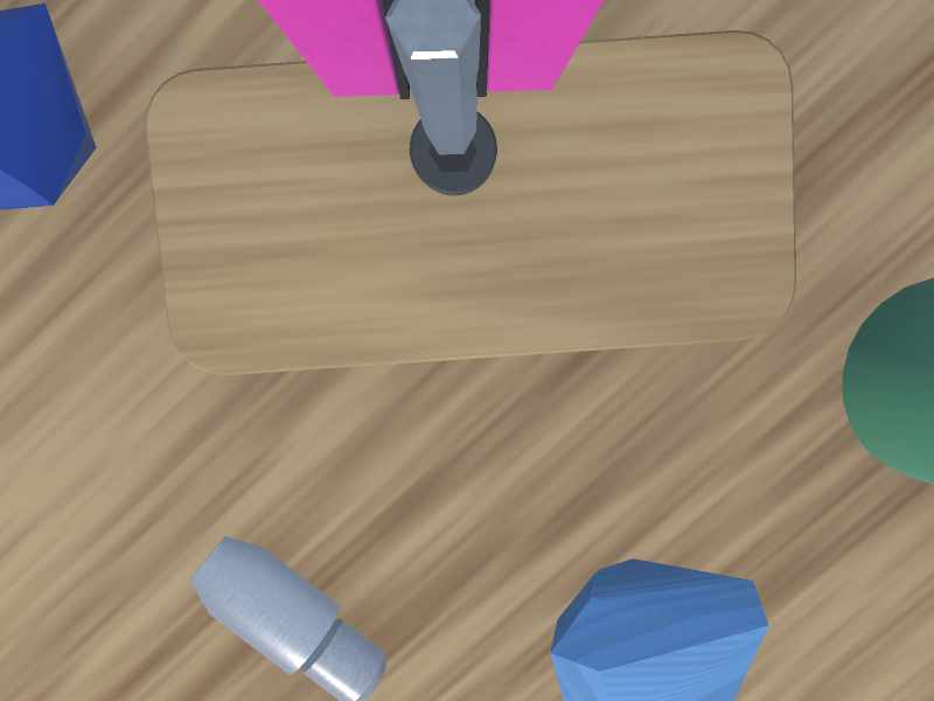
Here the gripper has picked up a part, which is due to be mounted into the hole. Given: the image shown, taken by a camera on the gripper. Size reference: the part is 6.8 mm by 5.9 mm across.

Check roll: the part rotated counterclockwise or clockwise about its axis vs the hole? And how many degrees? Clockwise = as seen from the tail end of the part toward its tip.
Clockwise, 2°

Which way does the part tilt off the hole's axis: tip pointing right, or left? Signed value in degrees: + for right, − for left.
0

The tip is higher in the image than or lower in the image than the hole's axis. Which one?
Higher

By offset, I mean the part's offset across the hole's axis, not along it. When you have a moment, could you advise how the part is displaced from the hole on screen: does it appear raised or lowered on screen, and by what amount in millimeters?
Raised, 1.3 mm

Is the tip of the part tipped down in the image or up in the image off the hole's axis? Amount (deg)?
Down, 2°

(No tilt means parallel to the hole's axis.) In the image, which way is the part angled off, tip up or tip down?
Tip down

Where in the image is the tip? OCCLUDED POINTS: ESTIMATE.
(450, 132)

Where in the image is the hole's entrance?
(453, 149)

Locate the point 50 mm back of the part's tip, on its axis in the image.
(436, 41)

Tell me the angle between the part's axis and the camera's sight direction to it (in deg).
8°

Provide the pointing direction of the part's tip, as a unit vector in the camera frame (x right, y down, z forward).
[0.00, -0.10, 1.00]

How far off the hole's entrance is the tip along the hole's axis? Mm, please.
Unclear from nearly end-on: about 7 to 21 mm. A side view would help.

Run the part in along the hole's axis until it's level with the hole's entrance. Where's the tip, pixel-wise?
(452, 140)
